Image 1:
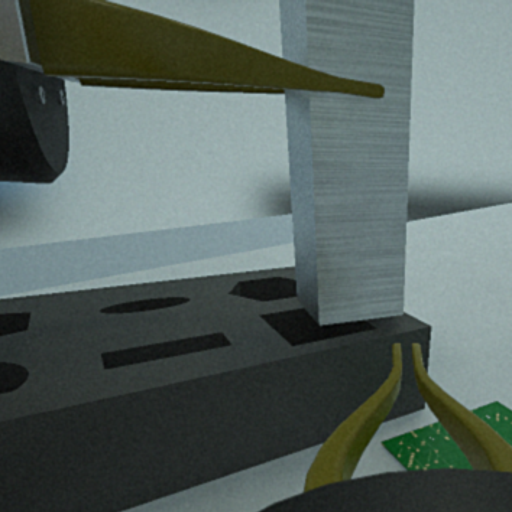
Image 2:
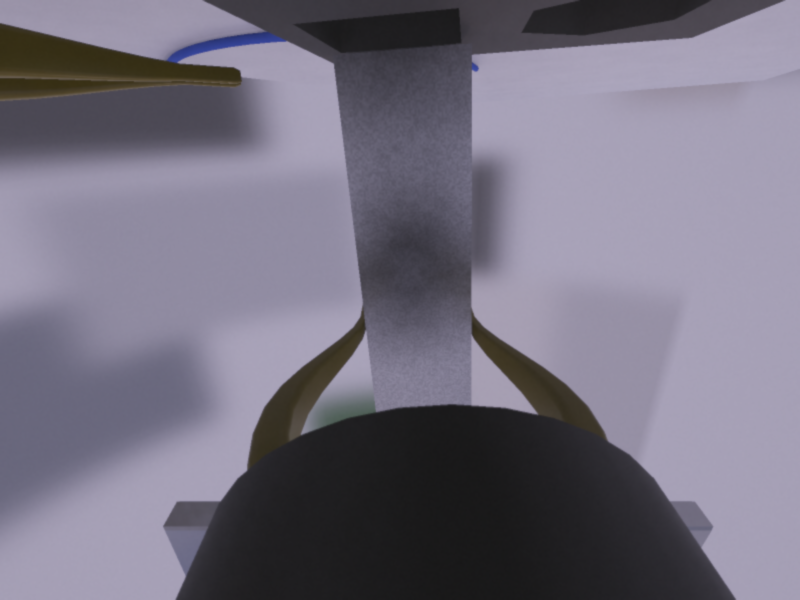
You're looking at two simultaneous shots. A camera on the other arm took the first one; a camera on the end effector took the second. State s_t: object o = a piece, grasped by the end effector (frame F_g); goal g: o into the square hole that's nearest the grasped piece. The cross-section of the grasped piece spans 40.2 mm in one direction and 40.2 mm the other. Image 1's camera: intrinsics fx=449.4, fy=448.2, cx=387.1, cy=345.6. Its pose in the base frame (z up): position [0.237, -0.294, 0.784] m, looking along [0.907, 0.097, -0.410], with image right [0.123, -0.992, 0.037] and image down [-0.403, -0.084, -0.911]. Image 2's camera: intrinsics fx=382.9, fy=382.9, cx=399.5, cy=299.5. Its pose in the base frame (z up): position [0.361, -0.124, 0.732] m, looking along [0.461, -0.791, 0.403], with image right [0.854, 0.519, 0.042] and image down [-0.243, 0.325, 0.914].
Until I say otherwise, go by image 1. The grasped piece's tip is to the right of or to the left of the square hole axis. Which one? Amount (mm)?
Right, 14.8 mm
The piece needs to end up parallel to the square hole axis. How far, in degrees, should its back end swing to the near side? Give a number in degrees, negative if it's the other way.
2
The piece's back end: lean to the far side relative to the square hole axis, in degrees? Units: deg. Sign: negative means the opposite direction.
2
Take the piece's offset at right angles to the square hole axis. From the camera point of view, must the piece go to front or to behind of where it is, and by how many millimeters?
To front, 8.5 mm
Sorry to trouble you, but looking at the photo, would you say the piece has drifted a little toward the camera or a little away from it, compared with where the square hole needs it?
away
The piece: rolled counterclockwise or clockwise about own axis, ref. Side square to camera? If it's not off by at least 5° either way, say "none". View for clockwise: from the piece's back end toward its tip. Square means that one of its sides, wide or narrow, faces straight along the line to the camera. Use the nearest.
Counterclockwise
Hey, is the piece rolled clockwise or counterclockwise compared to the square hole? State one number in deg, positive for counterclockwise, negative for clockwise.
-9
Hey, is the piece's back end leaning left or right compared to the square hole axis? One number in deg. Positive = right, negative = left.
-1
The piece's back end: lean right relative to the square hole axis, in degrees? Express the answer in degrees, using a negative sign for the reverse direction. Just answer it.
-1
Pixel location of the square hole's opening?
[317, 321]
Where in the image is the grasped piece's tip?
[348, 306]
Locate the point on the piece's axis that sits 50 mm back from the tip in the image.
[346, 198]
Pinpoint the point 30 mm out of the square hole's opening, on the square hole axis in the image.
[315, 258]
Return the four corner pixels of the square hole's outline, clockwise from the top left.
[258, 315], [336, 302], [378, 328], [292, 346]
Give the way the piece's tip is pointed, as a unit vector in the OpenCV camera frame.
[-0.02, 0.92, 0.39]
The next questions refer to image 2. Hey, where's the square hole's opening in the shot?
[388, 35]
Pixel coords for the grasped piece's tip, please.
[401, 61]
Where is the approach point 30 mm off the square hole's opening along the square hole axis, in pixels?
[393, 145]
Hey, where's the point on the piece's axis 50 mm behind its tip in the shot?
[410, 211]
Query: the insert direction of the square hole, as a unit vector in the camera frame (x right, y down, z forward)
[-0.04, -0.91, -0.40]
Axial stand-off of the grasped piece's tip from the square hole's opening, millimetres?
4.4 mm
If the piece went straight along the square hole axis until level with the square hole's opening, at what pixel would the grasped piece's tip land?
[400, 46]
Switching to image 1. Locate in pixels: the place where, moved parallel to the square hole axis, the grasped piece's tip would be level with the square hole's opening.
[348, 315]
